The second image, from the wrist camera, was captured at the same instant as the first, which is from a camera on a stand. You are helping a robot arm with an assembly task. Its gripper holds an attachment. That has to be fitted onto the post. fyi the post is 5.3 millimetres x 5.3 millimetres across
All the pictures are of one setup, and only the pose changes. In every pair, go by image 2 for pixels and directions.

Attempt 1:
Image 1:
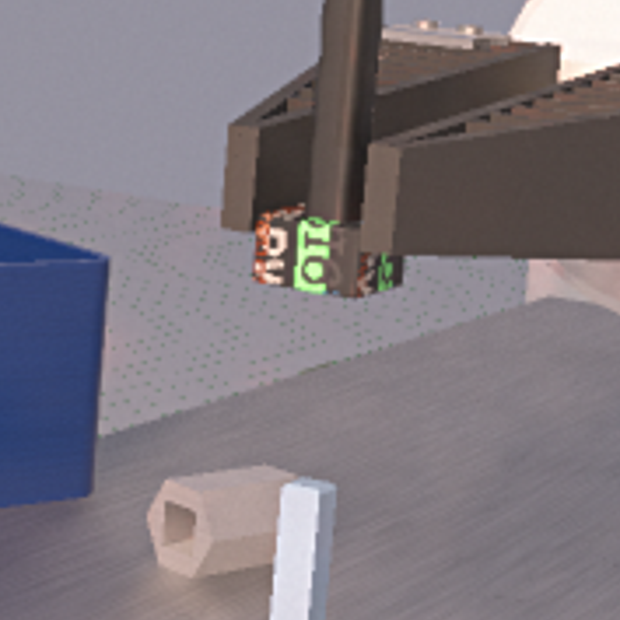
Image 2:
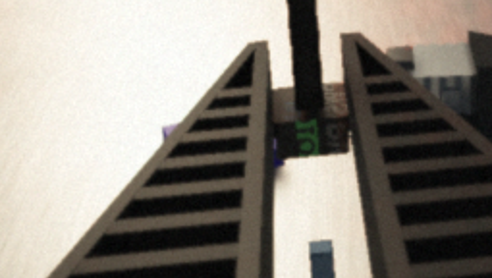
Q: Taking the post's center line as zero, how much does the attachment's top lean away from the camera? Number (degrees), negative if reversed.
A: 0

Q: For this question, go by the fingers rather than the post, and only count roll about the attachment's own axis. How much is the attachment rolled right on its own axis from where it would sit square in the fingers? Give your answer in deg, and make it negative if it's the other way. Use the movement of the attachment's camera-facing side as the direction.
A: 0

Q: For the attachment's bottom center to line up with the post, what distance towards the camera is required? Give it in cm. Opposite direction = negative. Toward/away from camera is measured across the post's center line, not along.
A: 0.00

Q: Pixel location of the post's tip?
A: (320, 246)

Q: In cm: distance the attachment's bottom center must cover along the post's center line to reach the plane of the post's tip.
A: 2.56 cm

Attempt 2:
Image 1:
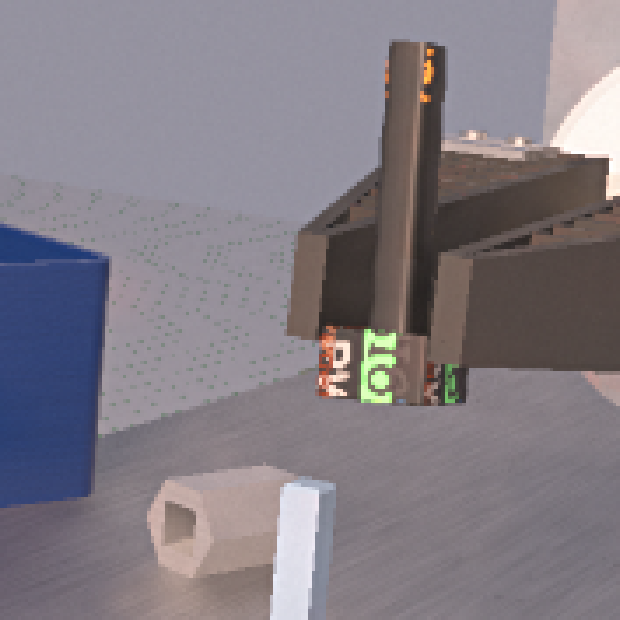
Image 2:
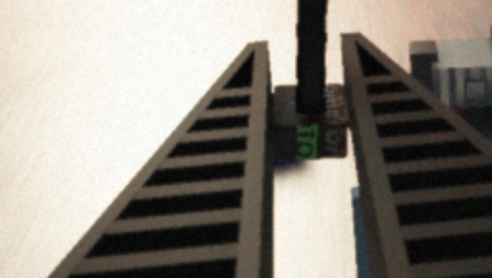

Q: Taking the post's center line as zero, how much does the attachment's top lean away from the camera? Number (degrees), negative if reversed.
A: -8

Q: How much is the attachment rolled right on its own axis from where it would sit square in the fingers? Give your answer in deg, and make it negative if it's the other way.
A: 0

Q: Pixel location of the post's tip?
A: (363, 191)

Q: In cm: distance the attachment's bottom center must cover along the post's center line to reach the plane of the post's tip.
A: 1.27 cm

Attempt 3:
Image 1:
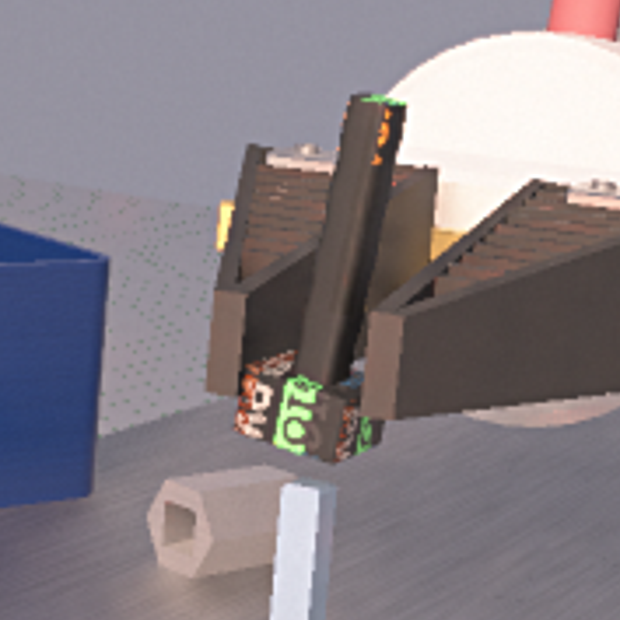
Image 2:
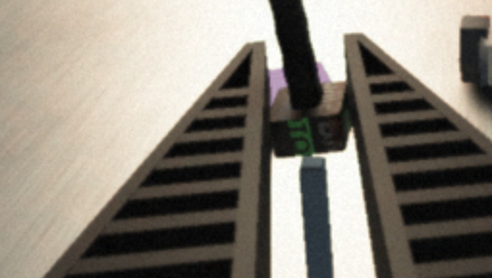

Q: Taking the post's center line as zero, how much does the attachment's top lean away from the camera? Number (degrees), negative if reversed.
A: +1

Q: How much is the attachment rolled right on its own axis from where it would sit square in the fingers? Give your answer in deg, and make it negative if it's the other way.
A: -11

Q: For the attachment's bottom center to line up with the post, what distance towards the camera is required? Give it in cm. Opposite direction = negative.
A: -0.04

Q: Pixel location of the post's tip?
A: (312, 161)

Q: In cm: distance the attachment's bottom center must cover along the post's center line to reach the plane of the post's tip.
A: 0.56 cm

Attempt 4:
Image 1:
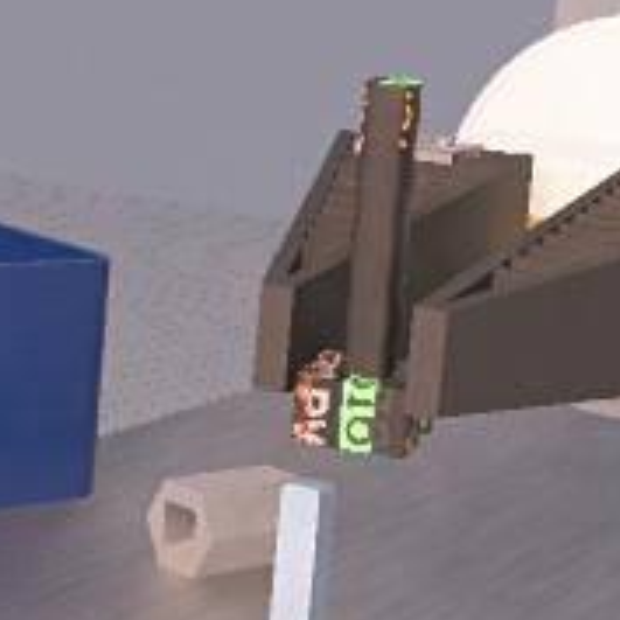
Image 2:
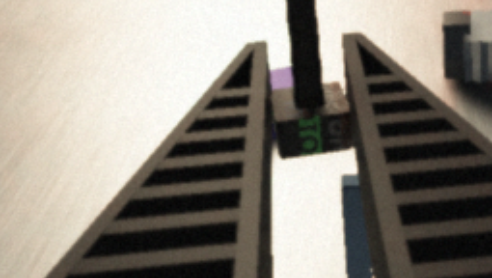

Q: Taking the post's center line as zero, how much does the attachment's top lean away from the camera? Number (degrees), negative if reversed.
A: +2

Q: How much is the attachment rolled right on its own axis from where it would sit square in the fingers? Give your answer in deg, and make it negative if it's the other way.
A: +5

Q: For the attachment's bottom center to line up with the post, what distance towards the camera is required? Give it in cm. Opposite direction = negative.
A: +0.34

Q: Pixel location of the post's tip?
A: (353, 179)

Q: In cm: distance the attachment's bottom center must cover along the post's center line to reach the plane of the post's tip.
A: 0.81 cm

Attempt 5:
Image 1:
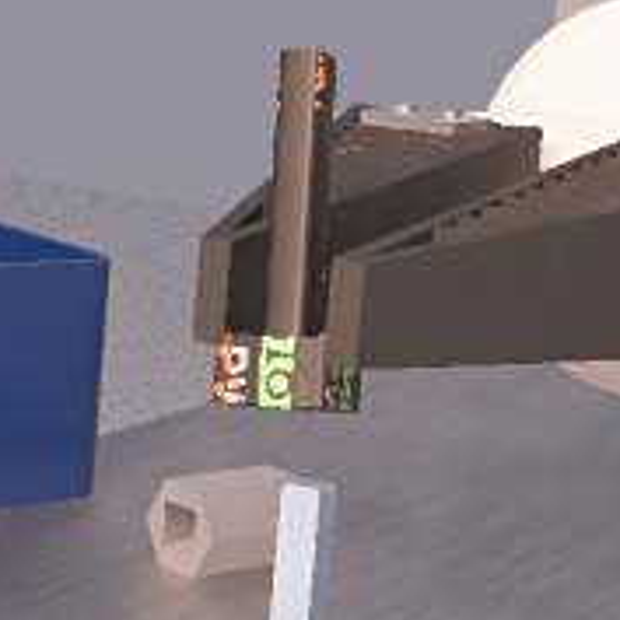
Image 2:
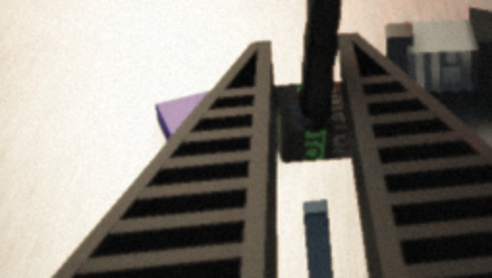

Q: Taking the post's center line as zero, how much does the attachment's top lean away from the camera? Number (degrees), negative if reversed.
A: -12

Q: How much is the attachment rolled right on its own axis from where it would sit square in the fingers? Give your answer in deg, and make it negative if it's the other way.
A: +6

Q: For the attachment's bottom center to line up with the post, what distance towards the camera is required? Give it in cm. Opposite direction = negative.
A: +0.80

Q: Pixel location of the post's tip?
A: (315, 205)

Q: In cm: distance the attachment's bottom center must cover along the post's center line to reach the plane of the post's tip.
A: 1.09 cm
